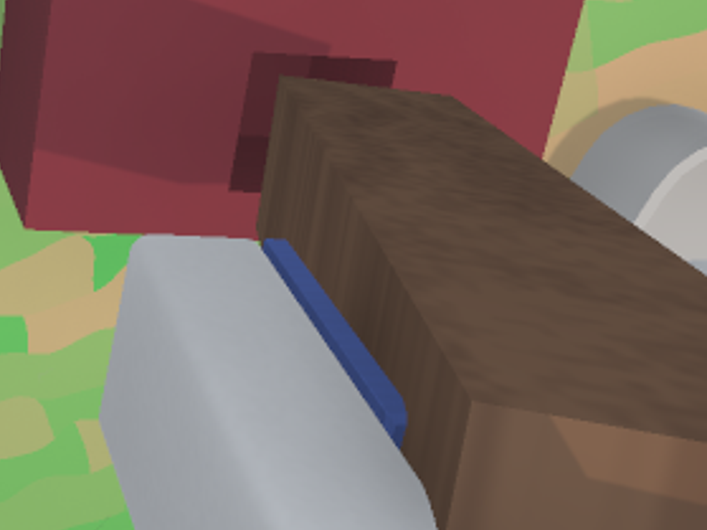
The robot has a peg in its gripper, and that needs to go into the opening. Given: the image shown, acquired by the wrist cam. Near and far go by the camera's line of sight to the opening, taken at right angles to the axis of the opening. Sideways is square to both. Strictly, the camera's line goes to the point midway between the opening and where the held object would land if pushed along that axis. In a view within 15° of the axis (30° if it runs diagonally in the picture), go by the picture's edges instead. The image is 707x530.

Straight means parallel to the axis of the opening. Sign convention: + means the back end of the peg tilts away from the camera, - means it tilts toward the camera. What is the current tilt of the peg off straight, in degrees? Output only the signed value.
-18

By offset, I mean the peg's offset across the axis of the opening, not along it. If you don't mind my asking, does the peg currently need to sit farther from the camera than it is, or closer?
farther

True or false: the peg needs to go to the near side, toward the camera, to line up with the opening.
False

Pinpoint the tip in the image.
(350, 163)

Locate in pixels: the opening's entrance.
(311, 126)

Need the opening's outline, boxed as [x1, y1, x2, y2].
[228, 51, 397, 198]

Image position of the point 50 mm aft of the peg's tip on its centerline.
(426, 277)

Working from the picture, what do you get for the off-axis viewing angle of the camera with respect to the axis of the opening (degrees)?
31°

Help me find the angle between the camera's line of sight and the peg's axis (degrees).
15°

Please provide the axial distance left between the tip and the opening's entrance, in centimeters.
1.68 cm

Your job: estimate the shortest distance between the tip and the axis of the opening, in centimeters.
0.15 cm
